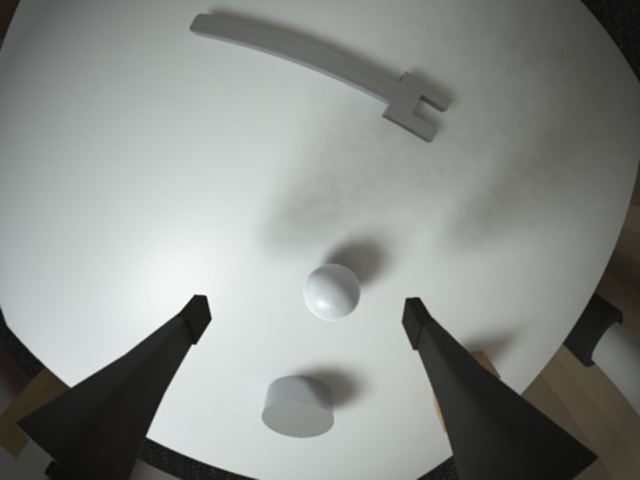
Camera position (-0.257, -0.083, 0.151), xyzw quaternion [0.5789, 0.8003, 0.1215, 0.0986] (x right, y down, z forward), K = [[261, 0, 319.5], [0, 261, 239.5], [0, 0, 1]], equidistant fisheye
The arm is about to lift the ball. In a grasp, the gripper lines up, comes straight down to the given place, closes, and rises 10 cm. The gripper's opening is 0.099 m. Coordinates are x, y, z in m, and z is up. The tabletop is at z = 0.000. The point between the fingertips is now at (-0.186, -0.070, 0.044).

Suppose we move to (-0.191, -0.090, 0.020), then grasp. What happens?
A finger catches its edge, and pushes it aside.

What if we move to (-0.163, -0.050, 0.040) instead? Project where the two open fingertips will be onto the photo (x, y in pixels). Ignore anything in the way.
(241, 346) and (413, 346)

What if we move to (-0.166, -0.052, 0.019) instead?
(248, 320) and (404, 321)
